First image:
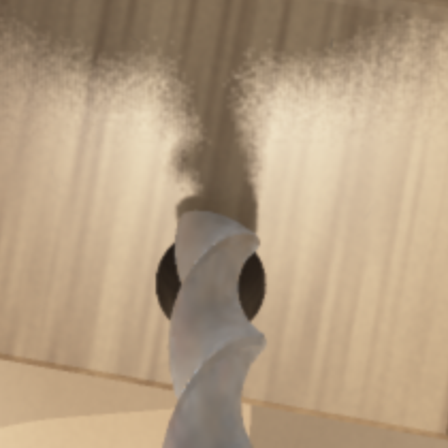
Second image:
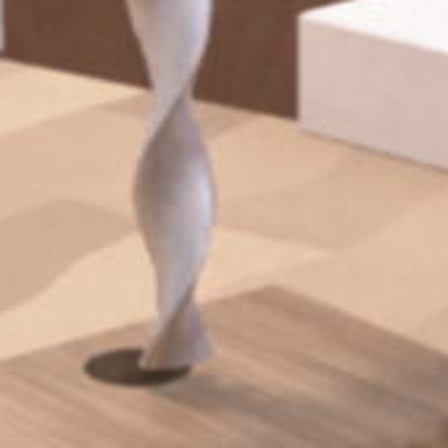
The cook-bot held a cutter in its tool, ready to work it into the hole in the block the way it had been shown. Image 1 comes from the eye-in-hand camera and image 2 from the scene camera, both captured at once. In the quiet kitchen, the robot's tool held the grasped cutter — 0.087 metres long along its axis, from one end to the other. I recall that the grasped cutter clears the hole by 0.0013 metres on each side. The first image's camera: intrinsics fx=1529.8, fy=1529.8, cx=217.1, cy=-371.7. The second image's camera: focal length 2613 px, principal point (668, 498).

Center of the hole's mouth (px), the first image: (210, 283)
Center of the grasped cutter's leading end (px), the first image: (217, 233)
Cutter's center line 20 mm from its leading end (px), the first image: (217, 335)
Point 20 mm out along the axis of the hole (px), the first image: (209, 391)
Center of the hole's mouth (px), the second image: (138, 367)
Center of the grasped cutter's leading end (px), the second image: (177, 360)
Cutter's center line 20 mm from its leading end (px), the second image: (172, 154)
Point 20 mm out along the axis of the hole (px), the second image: (132, 165)
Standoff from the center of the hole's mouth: 2.3 mm
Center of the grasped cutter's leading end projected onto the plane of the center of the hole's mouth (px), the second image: (177, 383)
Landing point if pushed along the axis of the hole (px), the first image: (217, 223)
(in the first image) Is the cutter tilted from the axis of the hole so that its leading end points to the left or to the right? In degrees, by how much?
0°
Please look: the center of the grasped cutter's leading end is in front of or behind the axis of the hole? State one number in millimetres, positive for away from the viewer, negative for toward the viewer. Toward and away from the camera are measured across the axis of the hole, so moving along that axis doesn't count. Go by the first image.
-5.5
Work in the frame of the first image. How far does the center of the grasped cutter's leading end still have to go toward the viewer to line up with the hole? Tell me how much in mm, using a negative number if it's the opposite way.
-5.5
